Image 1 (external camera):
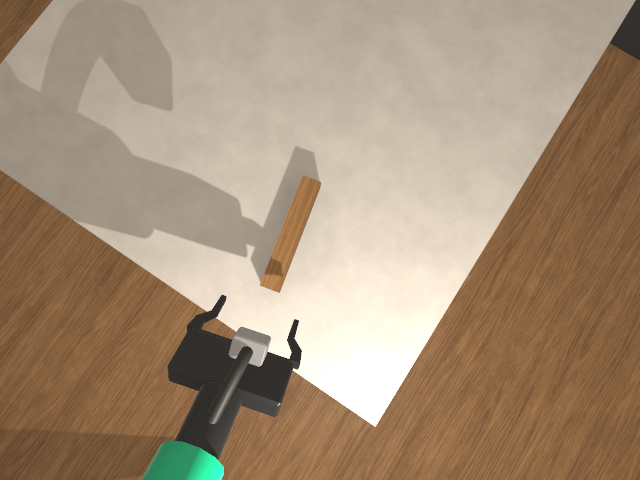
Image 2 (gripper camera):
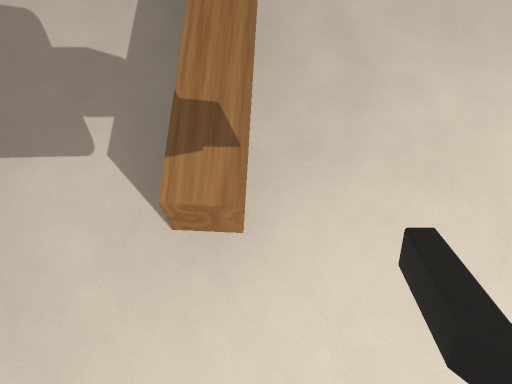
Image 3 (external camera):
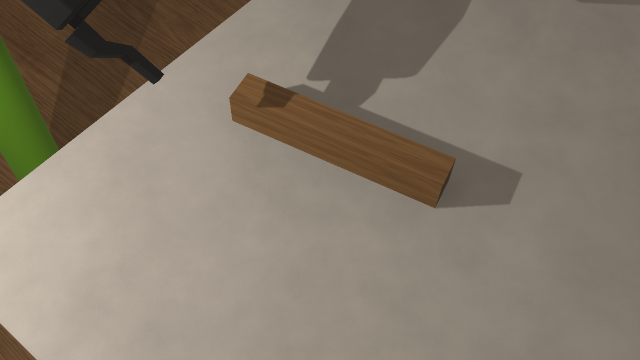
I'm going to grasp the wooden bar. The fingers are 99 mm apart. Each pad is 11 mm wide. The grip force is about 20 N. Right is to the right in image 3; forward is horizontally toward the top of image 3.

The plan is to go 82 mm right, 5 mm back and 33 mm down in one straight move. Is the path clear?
Yes.
